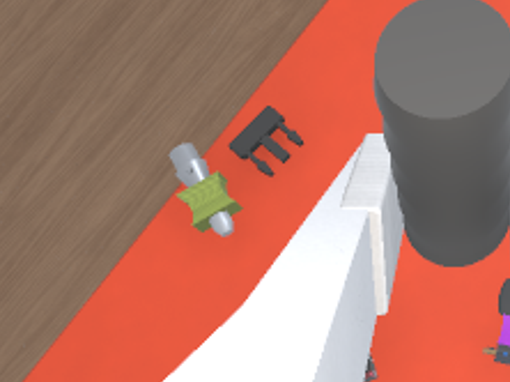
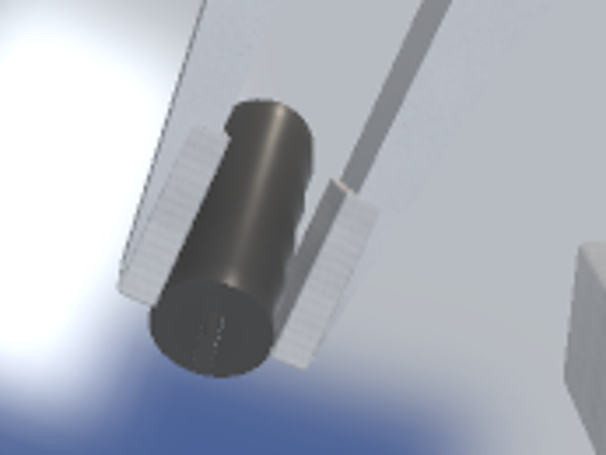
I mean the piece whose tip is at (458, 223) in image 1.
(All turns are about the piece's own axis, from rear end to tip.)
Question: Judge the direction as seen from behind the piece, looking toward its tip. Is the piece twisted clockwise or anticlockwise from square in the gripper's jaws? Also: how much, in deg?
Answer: Clockwise, 11.4°
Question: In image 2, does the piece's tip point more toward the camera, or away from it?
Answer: Toward
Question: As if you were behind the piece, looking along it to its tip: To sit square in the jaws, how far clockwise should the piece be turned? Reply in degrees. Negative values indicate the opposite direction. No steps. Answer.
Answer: -11.4
